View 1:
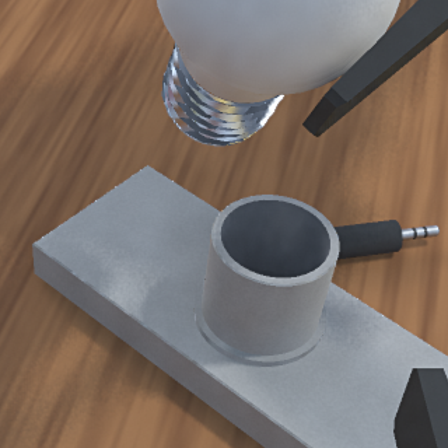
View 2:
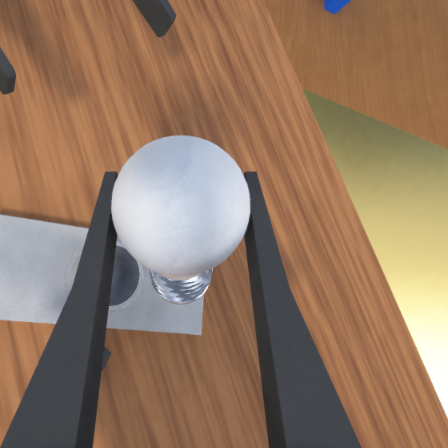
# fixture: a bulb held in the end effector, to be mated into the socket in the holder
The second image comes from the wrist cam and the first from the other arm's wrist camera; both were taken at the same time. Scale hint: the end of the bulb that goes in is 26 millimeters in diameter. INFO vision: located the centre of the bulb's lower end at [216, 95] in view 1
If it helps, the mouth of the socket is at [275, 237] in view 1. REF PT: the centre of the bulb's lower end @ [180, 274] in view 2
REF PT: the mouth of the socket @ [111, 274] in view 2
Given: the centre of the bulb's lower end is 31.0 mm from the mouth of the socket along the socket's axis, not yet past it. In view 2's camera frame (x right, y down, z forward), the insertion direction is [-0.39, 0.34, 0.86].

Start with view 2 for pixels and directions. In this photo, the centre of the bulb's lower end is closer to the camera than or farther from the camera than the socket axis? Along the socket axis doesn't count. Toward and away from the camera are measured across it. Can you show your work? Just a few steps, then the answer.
View 2: leading end at [180, 274], socket at [111, 274]
View 1: leading end at [216, 95], socket at [275, 237]
Let g be the gap along the axis, d the offset away from view 2's camera, and s the offset downward in view 2
s ≈ 4.7 mm
In view 2 it looks 28.0 mm out along the axis: 0.23 g + 0.97 d - 0.05 s = 28.0
In view 1 it looks 29.0 mm out along the axis: 0.72 g + 0.16 d + 0.67 s = 29.0
Solving: g = 31.1 mm, d = 21.7 mm
=> Farther

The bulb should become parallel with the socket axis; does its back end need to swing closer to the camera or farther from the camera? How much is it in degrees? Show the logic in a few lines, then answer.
Leading end at [180, 274]
50 mm back along its center line: [180, 210]
If it were straight, that would be at [243, 266]
The difference has a component of 42.0 px closer to the camera
At about 2.8 px/mm, that's 42.0 / 2.8 = 15.0 mm
Its back end leans asin(15.0 / 50) = 17° that way, so its leading end points farther from the camera
=> Farther, 17°

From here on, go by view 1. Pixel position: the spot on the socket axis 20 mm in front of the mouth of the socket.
[288, 175]

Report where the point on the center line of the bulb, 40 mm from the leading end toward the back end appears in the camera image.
[258, 7]

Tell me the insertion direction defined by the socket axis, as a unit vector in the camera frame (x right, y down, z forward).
[-0.04, 0.65, 0.76]

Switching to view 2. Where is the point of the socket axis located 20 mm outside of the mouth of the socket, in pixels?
[122, 272]

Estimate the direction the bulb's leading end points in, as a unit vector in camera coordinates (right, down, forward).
[0.00, 0.66, 0.75]

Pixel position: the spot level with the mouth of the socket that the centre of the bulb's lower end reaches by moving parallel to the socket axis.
[156, 277]

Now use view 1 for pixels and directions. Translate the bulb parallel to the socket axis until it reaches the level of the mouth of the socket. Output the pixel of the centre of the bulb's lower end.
[203, 196]
